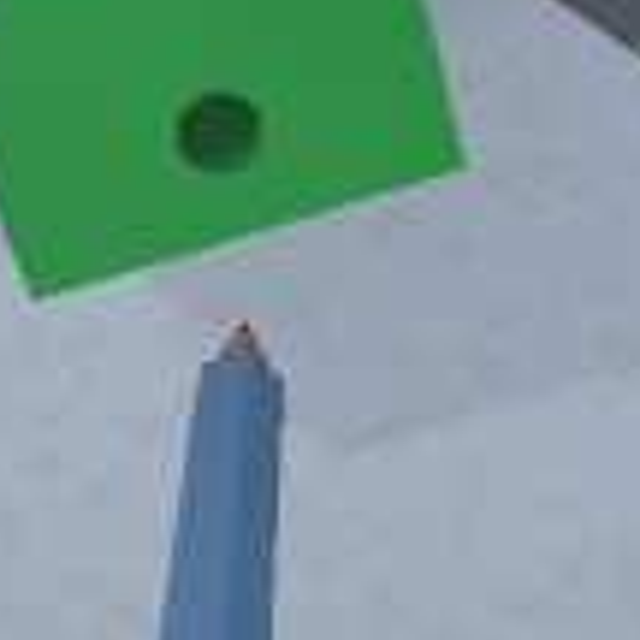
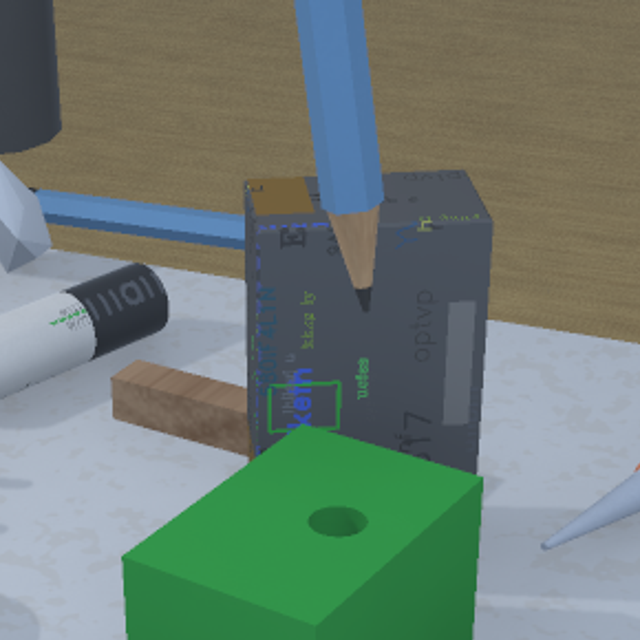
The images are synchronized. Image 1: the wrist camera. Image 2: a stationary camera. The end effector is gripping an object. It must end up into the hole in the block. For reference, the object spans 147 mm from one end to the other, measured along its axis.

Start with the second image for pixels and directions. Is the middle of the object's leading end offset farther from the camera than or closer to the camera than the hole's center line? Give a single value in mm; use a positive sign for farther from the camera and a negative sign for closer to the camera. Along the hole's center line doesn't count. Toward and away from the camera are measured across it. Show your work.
The second image: leading end at (366, 311), hole at (337, 521)
The first image: leading end at (245, 327), hole at (219, 133)
Let g be the gap along the axis, d the offset away from the second image's camera, and s the offset to the right in the second image
s ≈ 3.8 mm
In the second image it looks 32.6 mm out along the axis: 0.86 g + 0.51 d = 32.6
In the first image it looks 19.5 mm out along the axis: 0.41 g - 0.65 d + 0.64 s = 19.5
Solving: g = 38.9 mm, d = -1.7 mm
So: -1.7
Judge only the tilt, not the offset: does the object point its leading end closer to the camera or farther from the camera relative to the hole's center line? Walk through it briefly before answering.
If it were straight, the object would be seen about 66° from end-on
It's seen about 69° from end-on
Its back end leans 69 - 66 = 3° farther from the camera, so its leading end points closer to the camera
So: closer
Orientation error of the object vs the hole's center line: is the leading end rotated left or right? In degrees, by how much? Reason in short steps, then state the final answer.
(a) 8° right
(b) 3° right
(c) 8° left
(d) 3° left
Leading end at (366, 311)
30 mm back along its center line: (342, 119)
If it were straight, that would be at (370, 120)
The difference has a component of 28.4 px left
At about 6.86 px/mm, that's 28.4 / 6.86 = 4.1 mm
Its back end leans asin(4.1 / 30) = 8° that way, so its leading end points right
So: a
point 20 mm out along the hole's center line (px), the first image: (223, 211)
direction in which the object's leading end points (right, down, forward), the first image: [0.07, -0.54, 0.84]
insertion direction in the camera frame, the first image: [0.00, -0.65, 0.76]
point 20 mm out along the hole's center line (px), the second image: (339, 414)
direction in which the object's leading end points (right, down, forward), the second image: [0.16, 0.86, 0.49]
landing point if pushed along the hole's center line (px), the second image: (360, 526)
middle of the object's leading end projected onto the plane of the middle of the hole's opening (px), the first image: (234, 163)
